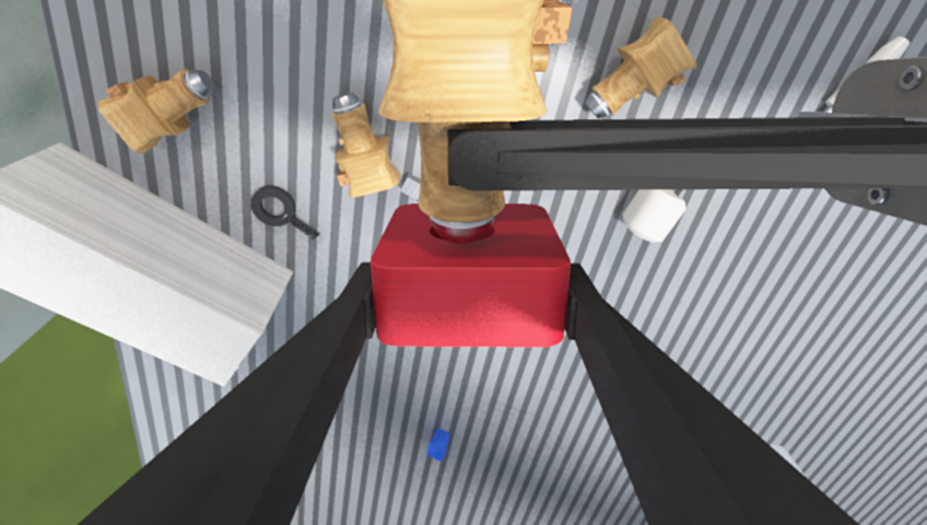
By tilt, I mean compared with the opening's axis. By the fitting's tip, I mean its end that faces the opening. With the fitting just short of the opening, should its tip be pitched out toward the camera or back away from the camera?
Out toward the camera

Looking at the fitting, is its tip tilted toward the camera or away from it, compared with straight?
away

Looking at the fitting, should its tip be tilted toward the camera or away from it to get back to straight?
toward

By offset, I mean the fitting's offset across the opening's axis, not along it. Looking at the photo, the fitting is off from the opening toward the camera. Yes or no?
Yes

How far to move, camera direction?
11.6 mm away from the camera.
